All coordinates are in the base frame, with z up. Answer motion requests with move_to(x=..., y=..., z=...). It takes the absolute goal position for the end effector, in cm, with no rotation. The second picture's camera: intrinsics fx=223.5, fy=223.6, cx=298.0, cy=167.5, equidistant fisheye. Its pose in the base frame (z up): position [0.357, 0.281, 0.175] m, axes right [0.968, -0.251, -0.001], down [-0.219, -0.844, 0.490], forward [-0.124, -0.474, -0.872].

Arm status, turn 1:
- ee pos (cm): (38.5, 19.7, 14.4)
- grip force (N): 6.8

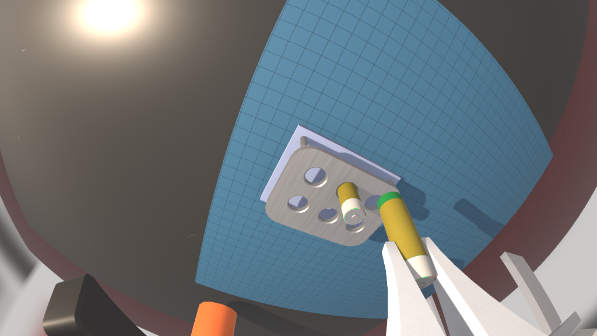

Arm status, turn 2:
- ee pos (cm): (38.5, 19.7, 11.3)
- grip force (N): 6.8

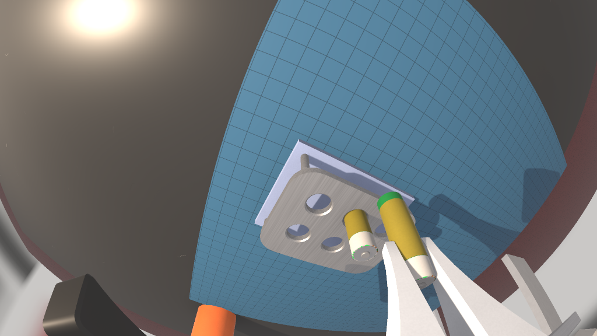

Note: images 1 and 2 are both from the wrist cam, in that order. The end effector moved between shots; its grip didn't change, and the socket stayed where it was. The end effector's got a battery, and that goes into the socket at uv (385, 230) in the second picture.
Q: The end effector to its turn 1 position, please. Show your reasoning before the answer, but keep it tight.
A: Now at (38.5, 19.7, 11.3)
Move by (0.0, 0.0, 3.1)
x: 38.5 + 0.0 = 38.5
y: 19.7 + 0.0 = 19.7
z: 11.3 + 3.1 = 14.4
Answer: move_to(x=38.5, y=19.7, z=14.4)
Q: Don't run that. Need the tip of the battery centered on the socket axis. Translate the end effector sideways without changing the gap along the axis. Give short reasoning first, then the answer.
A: Now at (38.5, 19.7, 11.3)
Move by (0.1, -3.7, 0.0)
x: 38.5 + 0.1 = 38.6
y: 19.7 - 3.7 = 16.0
z: 11.3 + 0.0 = 11.3
Answer: move_to(x=38.6, y=16.0, z=11.3)
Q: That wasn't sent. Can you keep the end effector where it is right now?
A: move_to(x=38.5, y=19.7, z=11.3)
